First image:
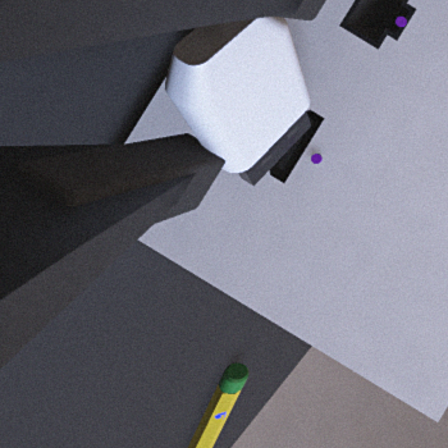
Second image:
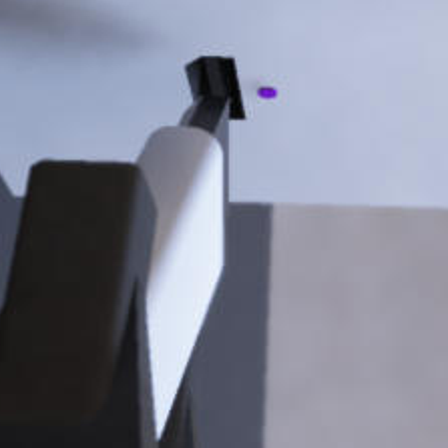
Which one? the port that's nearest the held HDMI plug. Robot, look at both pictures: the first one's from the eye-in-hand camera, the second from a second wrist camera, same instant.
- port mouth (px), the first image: (293, 143)
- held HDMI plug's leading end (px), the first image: (273, 149)
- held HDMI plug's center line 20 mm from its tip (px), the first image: (249, 97)
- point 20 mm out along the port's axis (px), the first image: (233, 159)
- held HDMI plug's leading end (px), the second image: (207, 154)
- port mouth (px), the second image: (215, 89)
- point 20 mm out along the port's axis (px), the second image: (192, 273)
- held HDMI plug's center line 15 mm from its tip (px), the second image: (170, 239)
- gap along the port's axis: 7.4 mm
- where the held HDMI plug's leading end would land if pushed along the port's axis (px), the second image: (215, 89)
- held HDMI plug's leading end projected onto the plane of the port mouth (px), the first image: (293, 143)

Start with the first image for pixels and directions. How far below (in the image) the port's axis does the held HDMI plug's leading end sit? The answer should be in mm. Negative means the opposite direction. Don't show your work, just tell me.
0.0

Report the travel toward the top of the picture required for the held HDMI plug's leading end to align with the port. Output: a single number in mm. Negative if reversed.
0.0

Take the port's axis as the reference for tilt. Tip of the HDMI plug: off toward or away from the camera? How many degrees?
Away, 23.2°

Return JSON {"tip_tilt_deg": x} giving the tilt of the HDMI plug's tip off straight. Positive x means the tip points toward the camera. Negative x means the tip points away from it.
{"tip_tilt_deg": -23.2}

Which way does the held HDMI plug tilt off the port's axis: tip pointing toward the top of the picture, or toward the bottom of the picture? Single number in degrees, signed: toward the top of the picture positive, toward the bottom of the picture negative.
-26.1

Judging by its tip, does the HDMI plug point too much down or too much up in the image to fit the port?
down

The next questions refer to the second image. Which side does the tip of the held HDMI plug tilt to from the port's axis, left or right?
right

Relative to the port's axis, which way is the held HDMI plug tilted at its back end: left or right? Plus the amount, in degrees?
9.2 deg left
